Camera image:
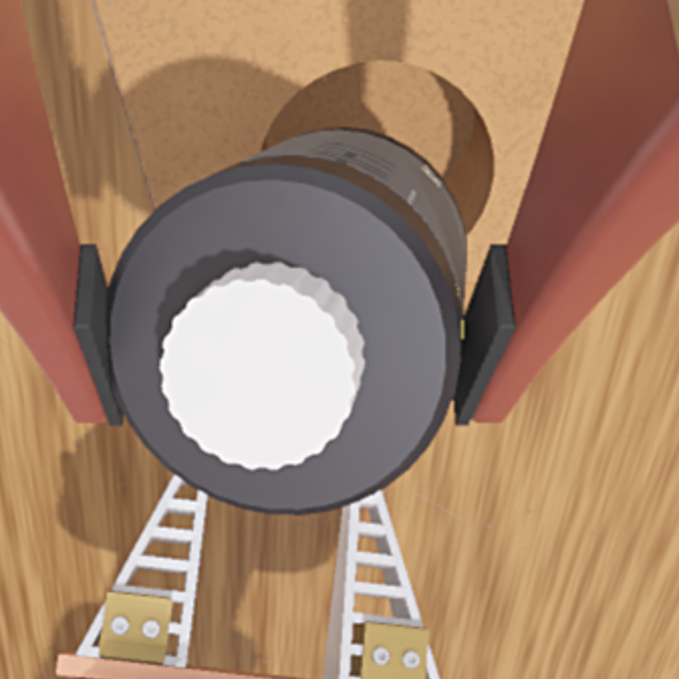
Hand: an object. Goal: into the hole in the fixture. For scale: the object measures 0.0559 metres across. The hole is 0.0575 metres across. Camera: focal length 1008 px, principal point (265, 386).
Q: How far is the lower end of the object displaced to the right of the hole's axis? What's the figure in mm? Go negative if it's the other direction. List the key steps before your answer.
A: Leading end at (342, 252), hole at (375, 177)
Gap along the axis ≈ 25.8 mm
Pushed straight in, it lands at (340, 201)
Its miss has a component of 37.0 px left
Scale that way ≈ 4.09 px/mm
Offset = 37.0 / 4.09 = 9.0 mm
Answer: -9.0
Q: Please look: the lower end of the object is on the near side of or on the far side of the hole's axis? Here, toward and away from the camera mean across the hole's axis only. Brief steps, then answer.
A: Leading end at (342, 252), hole at (375, 177)
Gap along the axis ≈ 25.8 mm
Pushed straight in, it lands at (340, 201)
Its miss has a component of 19.9 px to the far side
Scale that way ≈ 3.72 px/mm
Offset = 19.9 / 3.72 = 5.3 mm
Answer: far side
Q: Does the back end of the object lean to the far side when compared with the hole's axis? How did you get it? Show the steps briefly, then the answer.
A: Leading end at (342, 252)
50 mm back along its center line: (306, 304)
If it were straight, that would be at (349, 384)
The difference has a component of 73.7 px to the near side
At about 4.48 px/mm, that's 73.7 / 4.48 = 16.5 mm
Its back end leans asin(16.5 / 50) = 19° that way, so its leading end points to the far side
Answer: no
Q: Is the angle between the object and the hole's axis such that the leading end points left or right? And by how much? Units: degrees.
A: 7° right
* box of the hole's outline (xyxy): [257, 61, 494, 279]
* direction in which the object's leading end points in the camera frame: [0.20, -0.31, 0.93]
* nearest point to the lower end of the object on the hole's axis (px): (381, 228)
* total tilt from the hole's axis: 21°
